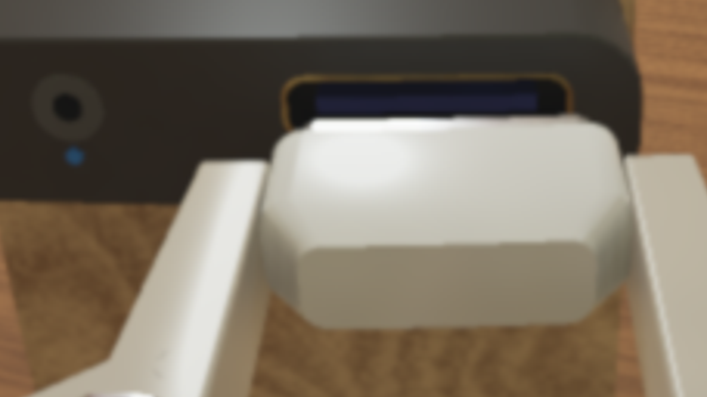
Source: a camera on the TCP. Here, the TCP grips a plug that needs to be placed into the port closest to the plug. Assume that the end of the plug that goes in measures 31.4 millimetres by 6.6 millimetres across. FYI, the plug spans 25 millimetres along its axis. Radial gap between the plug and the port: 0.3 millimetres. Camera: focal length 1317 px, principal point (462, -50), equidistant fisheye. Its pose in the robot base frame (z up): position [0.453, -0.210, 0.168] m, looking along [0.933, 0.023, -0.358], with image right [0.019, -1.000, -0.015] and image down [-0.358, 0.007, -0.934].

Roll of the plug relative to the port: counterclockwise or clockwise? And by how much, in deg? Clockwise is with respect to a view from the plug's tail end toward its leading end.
counterclockwise, 0.5°
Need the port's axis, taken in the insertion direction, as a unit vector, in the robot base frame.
[1.00, 0.02, 0.00]
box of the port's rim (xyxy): [286, 77, 567, 135]
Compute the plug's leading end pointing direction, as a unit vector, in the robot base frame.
[1.00, 0.03, 0.00]
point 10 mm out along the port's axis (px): (424, 151)
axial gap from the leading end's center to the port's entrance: 10.0 mm
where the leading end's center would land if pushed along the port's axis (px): (447, 102)
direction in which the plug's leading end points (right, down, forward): [-0.01, -0.36, 0.93]
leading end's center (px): (446, 146)
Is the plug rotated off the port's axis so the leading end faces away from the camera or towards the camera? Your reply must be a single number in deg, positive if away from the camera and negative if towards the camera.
-0.2
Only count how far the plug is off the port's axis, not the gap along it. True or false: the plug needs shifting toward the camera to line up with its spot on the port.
False
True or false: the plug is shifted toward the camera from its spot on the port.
True
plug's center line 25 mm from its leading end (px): (447, 283)
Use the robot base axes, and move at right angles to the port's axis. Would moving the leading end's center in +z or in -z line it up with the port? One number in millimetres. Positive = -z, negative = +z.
0.6
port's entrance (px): (426, 107)
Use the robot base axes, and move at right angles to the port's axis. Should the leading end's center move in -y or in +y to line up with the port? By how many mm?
+y, 2.3 mm
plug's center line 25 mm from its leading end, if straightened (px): (443, 282)
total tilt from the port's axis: 0.7°
